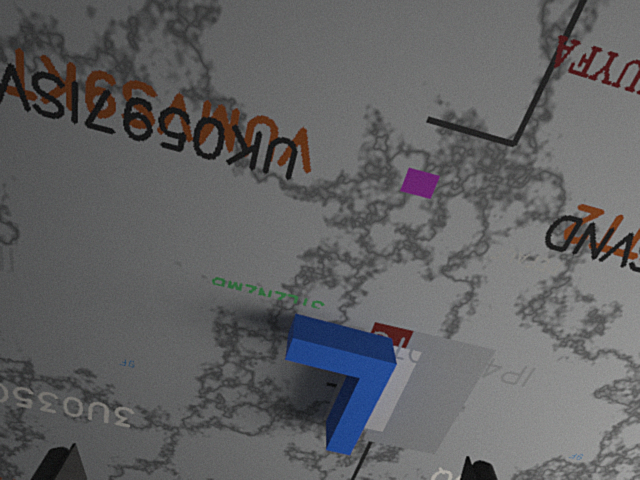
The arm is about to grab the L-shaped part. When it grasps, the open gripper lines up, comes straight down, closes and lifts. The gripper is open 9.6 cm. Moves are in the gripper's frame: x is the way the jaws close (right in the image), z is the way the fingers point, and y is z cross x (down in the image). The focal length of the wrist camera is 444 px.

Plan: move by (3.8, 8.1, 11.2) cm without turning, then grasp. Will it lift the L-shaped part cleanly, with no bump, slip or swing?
Yes.

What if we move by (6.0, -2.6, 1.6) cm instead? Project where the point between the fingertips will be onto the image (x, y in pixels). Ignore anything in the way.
(508, 351)

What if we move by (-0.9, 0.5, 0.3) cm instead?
(239, 470)
